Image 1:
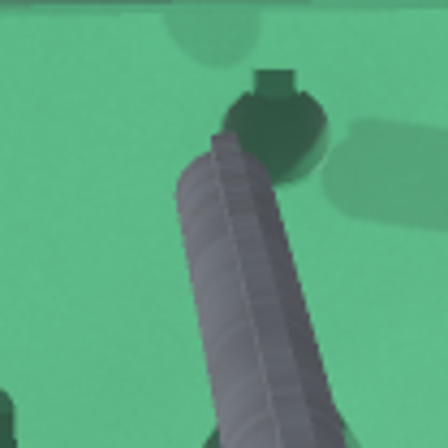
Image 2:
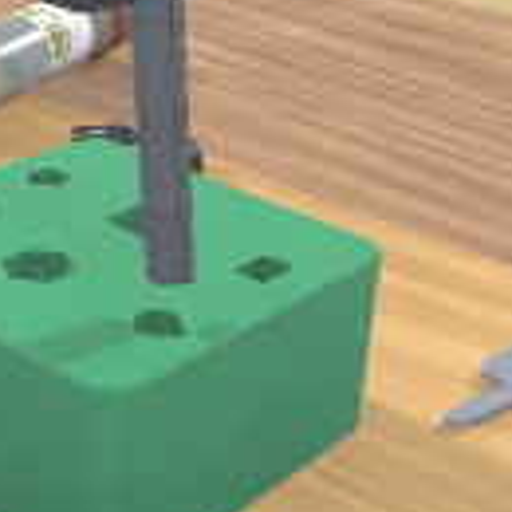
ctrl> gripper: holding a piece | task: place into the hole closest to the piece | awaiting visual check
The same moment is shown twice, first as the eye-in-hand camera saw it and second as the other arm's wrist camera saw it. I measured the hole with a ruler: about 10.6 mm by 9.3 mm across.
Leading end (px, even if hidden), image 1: [223, 190]
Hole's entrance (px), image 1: [276, 136]
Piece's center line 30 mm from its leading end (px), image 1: [266, 374]
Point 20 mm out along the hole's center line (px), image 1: [276, 241]
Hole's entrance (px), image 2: [157, 322]
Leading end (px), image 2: [168, 275]
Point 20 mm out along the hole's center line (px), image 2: [162, 218]
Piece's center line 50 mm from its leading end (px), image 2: [154, 4]
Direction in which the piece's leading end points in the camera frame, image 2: [0.02, 0.85, 0.53]
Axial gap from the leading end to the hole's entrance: 0.0070 m
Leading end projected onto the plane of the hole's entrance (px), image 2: [167, 310]
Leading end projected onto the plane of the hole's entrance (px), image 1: [225, 155]

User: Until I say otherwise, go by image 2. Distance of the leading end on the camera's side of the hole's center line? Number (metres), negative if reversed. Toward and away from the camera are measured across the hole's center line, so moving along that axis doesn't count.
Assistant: -0.0045

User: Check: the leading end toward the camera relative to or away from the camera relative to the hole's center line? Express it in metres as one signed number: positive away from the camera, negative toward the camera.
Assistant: +0.0045

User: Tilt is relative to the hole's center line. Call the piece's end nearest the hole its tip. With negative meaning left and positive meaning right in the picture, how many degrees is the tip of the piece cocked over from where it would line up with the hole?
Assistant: 5°

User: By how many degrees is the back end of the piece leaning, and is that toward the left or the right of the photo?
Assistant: 5°, toward the left.

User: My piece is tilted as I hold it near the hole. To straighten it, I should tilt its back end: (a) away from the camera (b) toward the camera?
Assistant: a

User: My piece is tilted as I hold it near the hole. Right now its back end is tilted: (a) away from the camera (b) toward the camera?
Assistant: b

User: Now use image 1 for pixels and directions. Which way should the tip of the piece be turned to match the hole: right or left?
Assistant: Right

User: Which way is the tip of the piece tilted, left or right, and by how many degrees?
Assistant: Left, 7 degrees

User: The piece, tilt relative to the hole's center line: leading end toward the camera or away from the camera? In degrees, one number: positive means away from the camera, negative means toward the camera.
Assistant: 0
